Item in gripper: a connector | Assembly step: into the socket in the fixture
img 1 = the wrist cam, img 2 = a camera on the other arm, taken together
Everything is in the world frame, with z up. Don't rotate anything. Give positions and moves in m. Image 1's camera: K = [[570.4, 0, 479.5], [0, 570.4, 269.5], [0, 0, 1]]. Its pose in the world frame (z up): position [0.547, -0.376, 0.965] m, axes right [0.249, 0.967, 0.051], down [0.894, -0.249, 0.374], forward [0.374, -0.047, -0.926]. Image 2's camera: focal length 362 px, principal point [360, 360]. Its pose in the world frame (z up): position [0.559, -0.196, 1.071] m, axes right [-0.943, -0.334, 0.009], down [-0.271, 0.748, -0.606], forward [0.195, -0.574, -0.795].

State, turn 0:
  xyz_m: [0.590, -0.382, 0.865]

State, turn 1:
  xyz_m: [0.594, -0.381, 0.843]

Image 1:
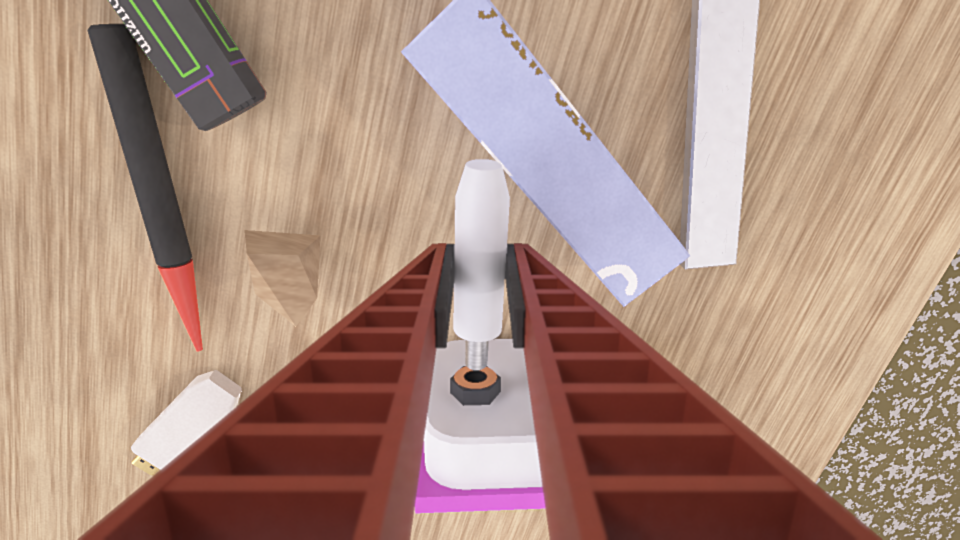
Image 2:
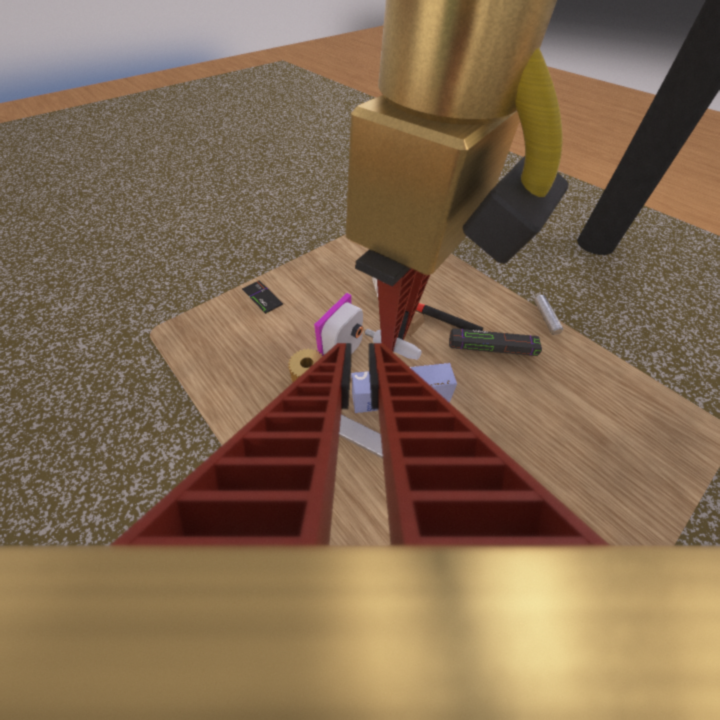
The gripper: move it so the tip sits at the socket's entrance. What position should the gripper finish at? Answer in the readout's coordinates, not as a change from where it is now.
[0.600, -0.383, 0.838]
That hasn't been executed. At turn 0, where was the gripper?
[0.590, -0.382, 0.865]
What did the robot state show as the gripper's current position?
[0.594, -0.381, 0.843]
